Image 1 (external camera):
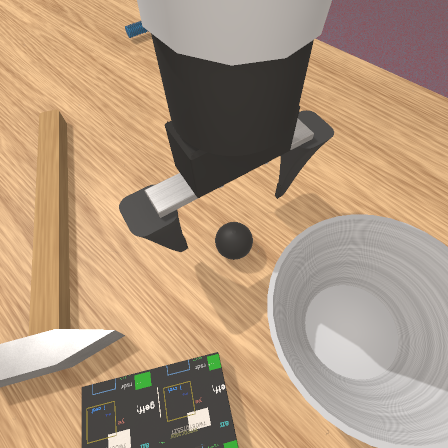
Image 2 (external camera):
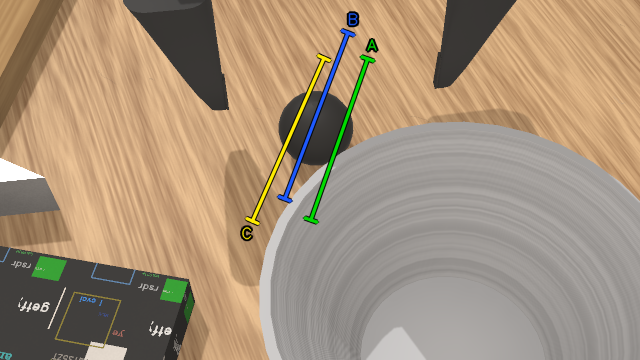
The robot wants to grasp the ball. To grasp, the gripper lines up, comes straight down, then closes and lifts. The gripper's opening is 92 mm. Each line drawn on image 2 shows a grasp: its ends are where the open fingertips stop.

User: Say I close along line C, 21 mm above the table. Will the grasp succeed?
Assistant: No
